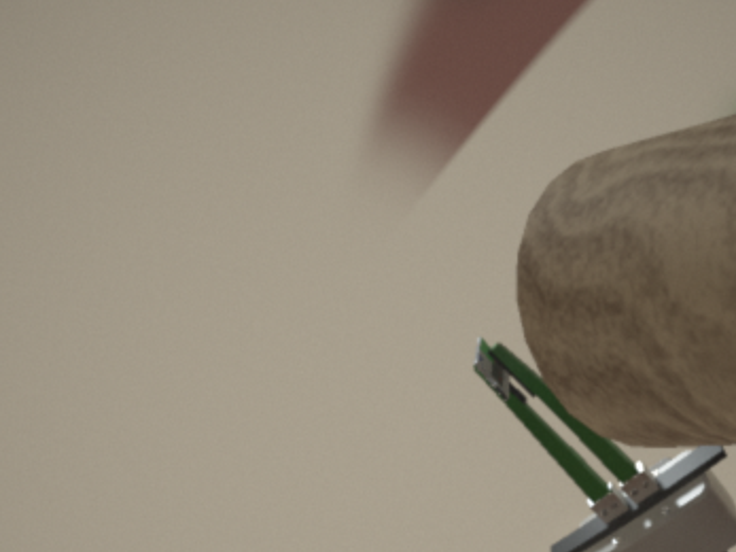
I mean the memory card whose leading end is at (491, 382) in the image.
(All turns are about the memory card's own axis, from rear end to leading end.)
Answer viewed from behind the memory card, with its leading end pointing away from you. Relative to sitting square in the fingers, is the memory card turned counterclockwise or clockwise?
Counterclockwise
